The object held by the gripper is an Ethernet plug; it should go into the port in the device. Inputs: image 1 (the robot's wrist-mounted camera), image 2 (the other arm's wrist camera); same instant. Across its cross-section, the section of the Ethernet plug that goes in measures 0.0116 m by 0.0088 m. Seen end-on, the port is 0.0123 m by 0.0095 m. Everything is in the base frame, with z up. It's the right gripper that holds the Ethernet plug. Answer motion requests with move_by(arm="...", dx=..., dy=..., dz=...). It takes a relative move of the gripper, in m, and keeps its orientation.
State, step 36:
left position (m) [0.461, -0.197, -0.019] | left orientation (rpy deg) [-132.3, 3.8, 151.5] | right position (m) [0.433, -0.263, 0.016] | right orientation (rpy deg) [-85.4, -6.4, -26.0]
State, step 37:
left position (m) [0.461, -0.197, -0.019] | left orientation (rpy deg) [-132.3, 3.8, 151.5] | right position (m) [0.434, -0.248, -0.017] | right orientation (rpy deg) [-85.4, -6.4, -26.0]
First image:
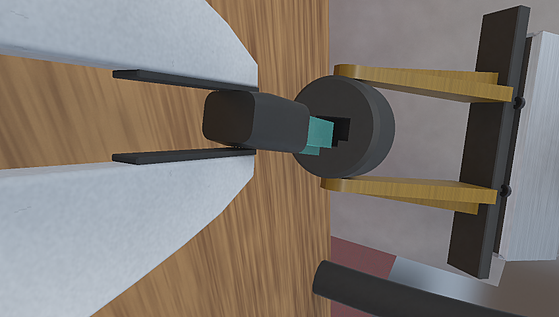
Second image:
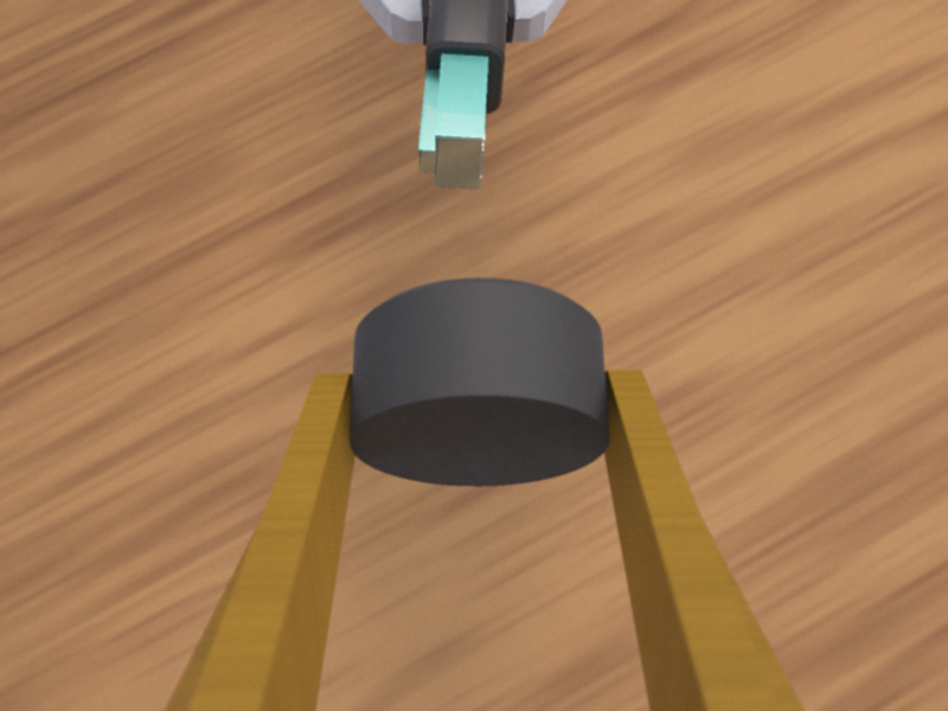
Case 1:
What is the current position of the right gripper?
[0.434, -0.248, -0.017]
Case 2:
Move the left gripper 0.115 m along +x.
move_by(arm="left", dx=0.115, dy=0.000, dz=0.000)
